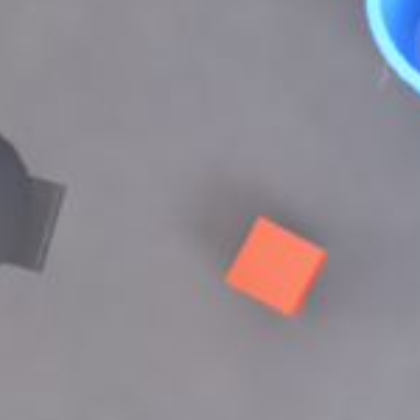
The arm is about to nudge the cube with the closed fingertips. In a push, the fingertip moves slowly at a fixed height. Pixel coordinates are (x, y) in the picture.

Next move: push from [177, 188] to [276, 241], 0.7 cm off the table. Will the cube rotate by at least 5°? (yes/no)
yes
